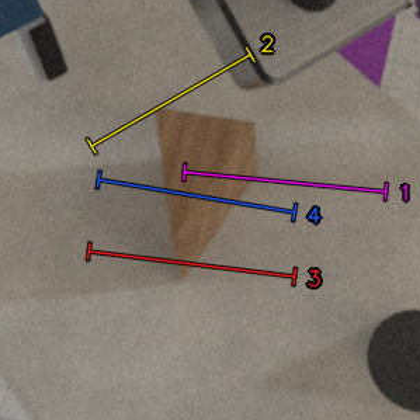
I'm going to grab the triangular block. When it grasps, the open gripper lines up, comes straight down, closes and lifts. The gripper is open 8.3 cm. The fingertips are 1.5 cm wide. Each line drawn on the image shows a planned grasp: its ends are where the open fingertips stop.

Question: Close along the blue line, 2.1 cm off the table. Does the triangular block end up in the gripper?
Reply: Yes
